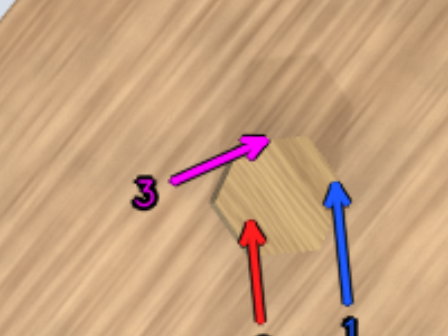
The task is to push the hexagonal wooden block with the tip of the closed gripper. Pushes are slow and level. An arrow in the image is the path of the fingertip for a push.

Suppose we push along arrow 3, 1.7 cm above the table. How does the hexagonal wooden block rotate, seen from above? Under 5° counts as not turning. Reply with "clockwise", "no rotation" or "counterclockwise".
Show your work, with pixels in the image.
The push goes from [174, 181] to [263, 140].
In the image, it goes mostly right.
The center of mass is at [275, 196].
The push's line passes above the center of mass.
Pushing right, above the center of mass, turns it clockwise.
Answer: clockwise
